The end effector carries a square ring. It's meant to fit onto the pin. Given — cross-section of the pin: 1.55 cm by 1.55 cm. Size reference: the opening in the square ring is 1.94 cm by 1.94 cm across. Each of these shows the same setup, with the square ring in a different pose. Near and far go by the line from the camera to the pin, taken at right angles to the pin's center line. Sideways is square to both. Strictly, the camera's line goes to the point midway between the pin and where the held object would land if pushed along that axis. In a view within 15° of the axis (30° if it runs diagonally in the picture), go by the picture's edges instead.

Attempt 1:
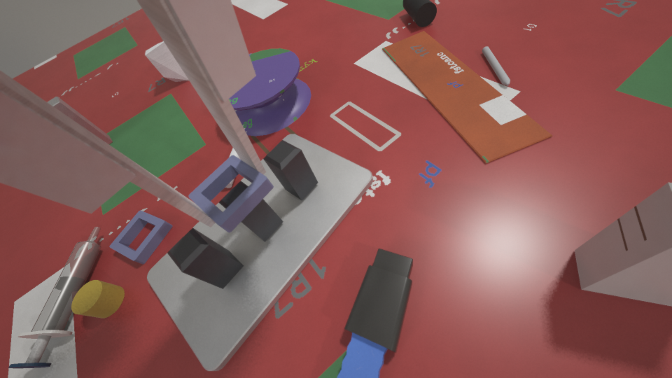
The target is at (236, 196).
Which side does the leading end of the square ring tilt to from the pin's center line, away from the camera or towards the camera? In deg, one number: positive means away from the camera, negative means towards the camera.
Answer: 0
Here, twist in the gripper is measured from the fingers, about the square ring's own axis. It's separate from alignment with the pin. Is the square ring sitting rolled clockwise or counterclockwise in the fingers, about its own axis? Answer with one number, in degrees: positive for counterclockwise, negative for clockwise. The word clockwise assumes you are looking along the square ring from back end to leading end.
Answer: 0
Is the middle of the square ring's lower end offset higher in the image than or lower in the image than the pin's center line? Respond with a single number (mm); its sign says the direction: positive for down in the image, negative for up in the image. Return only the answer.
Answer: 0.0

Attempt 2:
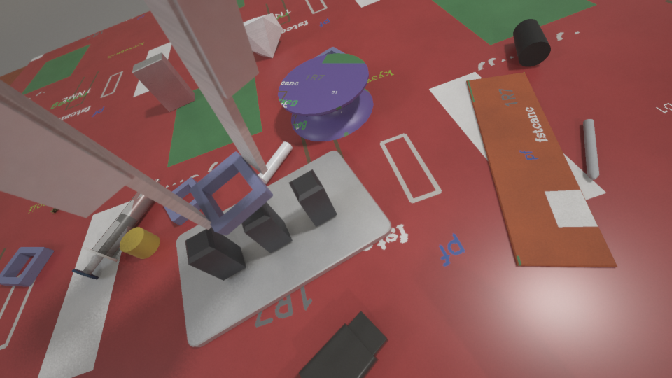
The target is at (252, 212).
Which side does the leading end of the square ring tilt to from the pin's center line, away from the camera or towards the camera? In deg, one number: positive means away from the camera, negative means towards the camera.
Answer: 9
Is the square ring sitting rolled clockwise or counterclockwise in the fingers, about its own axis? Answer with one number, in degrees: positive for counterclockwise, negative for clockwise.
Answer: -12
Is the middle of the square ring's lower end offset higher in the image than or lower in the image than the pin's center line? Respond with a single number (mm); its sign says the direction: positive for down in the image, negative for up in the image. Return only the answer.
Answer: -0.6

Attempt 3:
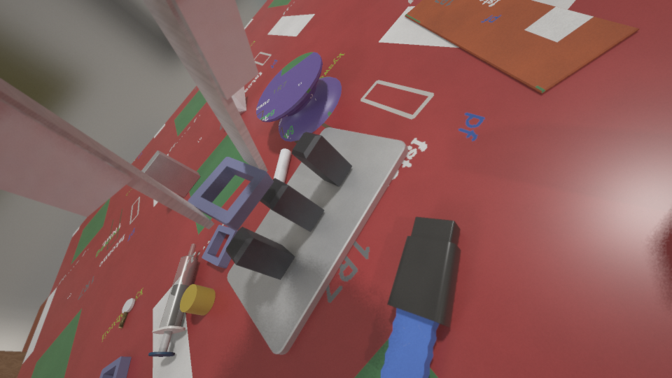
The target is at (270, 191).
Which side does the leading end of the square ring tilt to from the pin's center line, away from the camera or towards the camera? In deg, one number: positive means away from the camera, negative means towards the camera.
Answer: 18
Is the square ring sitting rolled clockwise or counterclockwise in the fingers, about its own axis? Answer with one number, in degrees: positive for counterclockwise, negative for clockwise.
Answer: 9
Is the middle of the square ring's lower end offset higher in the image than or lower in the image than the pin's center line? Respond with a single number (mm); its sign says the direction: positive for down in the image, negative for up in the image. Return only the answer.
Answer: 10.7

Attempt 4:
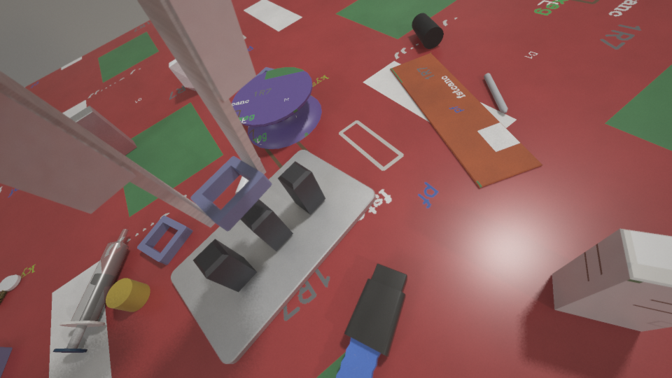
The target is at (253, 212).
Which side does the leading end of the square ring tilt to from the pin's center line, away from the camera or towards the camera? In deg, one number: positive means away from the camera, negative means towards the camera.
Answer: -7
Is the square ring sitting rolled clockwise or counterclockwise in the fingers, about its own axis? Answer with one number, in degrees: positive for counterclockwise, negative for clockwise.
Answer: 0
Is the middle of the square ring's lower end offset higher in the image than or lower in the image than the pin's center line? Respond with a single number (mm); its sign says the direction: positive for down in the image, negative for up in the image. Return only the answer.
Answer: 0.0

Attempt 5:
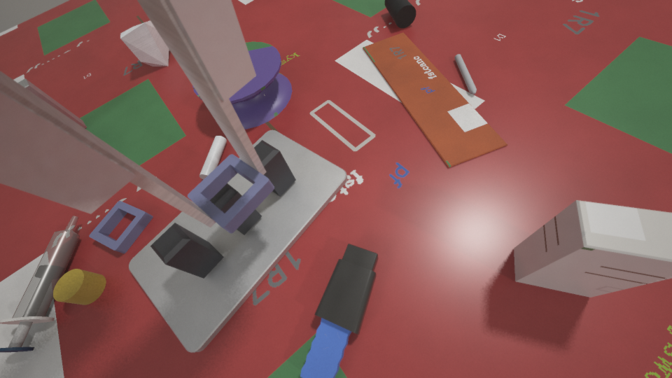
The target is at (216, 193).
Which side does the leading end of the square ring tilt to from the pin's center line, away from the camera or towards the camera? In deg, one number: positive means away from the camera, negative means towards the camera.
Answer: 0
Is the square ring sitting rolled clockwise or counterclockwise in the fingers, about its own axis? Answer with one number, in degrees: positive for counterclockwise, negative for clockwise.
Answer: 1

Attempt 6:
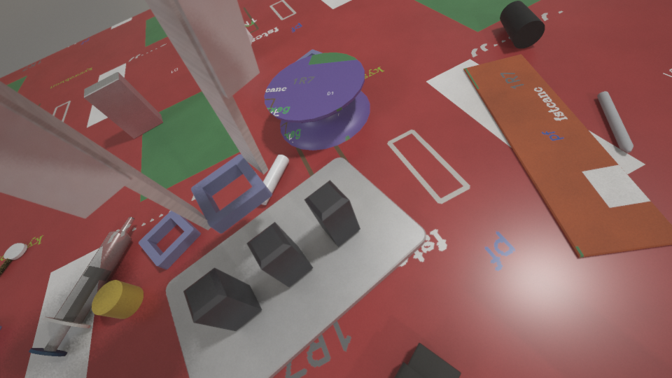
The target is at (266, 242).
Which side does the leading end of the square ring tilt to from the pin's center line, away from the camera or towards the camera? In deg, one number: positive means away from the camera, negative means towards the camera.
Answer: 0
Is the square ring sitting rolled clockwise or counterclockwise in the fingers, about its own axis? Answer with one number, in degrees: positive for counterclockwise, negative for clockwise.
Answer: -13
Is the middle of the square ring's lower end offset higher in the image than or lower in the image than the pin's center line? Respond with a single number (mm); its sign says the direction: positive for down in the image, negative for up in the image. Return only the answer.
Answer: -6.0

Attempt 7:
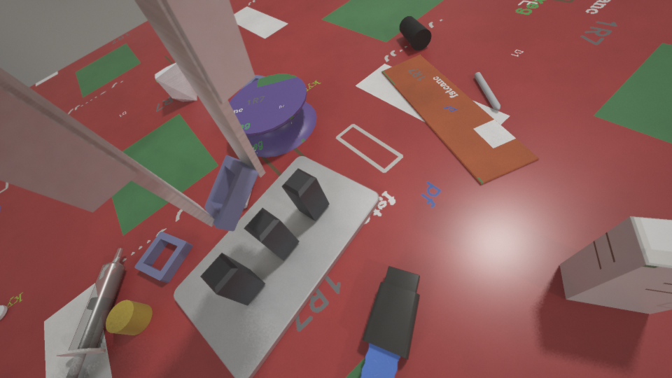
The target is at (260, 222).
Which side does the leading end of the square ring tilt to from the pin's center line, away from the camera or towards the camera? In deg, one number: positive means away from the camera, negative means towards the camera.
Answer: -21
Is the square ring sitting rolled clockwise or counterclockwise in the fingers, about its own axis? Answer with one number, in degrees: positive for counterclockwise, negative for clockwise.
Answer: -5
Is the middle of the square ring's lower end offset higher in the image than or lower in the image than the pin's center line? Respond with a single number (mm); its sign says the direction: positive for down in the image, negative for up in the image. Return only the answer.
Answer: -2.7

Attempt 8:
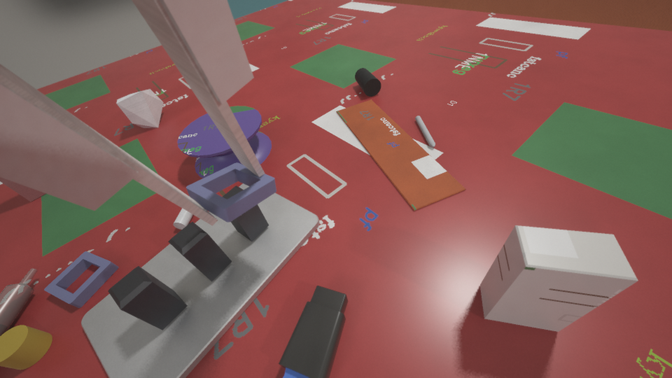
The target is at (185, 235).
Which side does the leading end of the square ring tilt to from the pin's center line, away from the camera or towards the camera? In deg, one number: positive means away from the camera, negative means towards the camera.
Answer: -4
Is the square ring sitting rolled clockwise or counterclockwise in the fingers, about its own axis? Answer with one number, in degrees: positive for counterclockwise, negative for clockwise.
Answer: 9
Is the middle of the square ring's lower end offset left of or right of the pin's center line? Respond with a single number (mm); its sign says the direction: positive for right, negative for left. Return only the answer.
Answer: 29.7
